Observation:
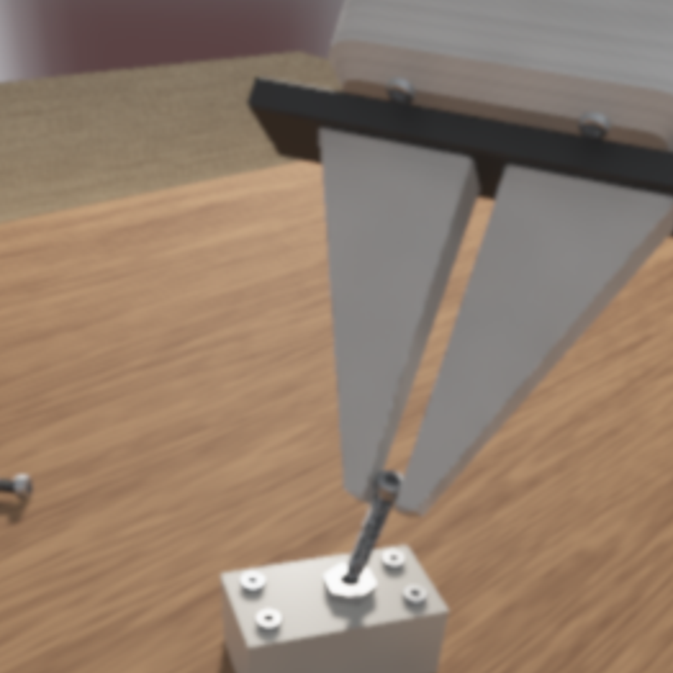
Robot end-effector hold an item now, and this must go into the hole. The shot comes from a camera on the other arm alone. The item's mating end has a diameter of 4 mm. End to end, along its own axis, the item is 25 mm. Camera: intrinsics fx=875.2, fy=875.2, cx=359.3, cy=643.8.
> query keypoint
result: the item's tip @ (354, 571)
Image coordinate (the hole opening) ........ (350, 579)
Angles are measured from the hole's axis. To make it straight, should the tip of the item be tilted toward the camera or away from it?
The tip should be tilted 5.8° toward the camera.

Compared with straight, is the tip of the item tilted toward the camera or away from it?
The tip is tilted 5.8° away from the camera.

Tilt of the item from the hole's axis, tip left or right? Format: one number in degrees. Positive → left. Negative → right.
13.0

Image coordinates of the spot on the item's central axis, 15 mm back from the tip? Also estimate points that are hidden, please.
(376, 518)

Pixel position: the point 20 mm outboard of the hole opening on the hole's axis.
(357, 498)

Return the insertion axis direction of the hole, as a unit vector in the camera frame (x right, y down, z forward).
[-0.07, 0.73, 0.67]

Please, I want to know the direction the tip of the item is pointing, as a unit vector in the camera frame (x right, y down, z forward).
[-0.29, 0.63, 0.72]

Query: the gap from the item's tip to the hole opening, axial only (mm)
2.7

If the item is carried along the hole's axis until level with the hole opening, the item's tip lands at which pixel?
(353, 581)

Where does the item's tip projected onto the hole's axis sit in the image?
(351, 569)
